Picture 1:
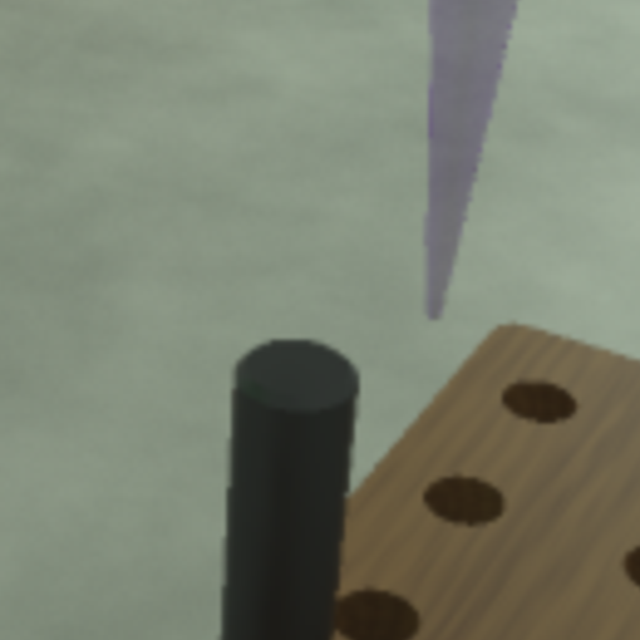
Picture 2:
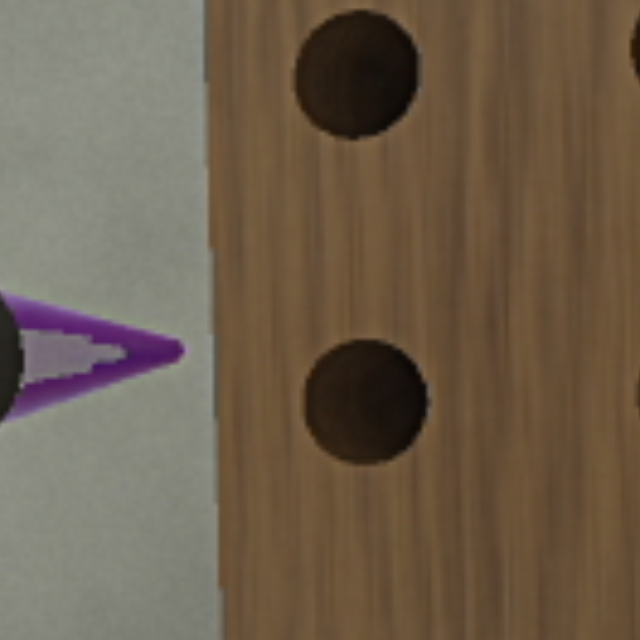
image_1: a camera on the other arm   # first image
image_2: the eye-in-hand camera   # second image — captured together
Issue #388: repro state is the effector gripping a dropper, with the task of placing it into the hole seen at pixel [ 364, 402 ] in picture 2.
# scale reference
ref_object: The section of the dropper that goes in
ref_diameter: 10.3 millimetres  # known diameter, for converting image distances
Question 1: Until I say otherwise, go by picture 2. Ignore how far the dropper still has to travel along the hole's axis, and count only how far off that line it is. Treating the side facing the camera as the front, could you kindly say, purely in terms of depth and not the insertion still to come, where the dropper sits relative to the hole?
Behind it
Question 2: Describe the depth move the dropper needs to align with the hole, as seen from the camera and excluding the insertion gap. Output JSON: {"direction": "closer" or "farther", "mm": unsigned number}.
{"direction": "closer", "mm": 9}
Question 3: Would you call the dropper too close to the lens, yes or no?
No
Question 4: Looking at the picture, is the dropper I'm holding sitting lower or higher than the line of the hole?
higher
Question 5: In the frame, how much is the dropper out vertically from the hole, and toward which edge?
5 mm, toward the top edge
